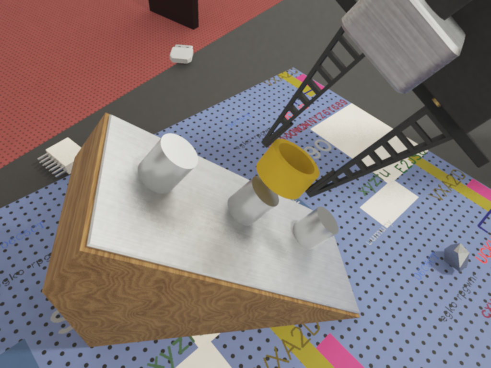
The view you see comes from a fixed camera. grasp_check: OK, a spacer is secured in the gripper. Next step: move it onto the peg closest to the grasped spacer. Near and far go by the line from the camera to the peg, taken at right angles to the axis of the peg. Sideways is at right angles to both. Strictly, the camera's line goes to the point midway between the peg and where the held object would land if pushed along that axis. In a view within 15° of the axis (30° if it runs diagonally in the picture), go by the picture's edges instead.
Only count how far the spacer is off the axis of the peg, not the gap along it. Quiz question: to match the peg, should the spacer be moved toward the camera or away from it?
Toward it
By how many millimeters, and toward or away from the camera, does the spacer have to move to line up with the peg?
5.2 mm toward the camera.
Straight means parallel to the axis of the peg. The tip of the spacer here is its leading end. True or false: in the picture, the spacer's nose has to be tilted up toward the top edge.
True
